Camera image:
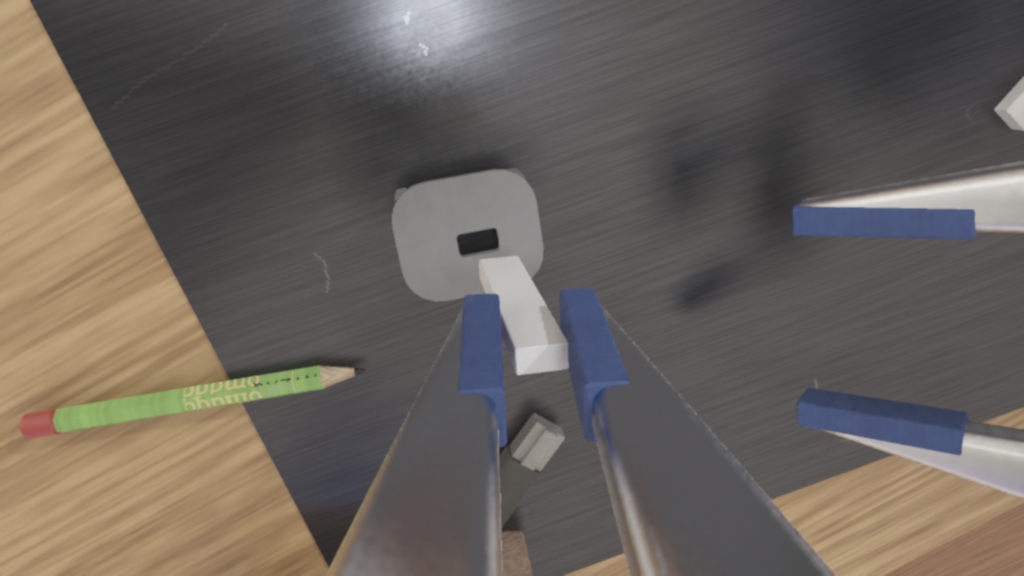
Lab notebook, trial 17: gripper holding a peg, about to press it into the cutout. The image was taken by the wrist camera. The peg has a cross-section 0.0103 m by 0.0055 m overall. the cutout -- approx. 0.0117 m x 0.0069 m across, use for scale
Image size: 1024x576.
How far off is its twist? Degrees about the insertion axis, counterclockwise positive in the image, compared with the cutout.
-6

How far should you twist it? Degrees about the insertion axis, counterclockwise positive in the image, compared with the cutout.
+6

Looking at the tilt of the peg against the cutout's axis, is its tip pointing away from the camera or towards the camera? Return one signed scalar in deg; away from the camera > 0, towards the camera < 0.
-3

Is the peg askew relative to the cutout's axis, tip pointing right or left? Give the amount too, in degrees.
1 degree left

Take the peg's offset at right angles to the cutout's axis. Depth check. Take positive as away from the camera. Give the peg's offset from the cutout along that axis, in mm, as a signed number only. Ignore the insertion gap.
+3

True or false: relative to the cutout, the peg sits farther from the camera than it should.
True

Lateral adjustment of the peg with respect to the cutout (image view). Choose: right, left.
Left

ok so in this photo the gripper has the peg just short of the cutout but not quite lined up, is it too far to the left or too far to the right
too far to the right

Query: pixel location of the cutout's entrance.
x=478, y=242

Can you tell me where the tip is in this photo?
x=499, y=267

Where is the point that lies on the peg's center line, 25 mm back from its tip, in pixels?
x=515, y=302

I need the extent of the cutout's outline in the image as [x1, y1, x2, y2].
[455, 227, 500, 258]

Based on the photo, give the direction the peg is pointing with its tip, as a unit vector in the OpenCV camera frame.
[-0.17, -0.35, 0.92]

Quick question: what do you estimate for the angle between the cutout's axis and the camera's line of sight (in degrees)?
15

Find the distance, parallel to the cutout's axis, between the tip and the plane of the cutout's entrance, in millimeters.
Unclear when looking along the axis: probably 10 to 30 mm. A look from the side would help.

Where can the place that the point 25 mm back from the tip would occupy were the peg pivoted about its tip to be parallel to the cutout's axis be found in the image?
x=511, y=298

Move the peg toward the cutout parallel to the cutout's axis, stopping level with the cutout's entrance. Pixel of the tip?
x=491, y=249
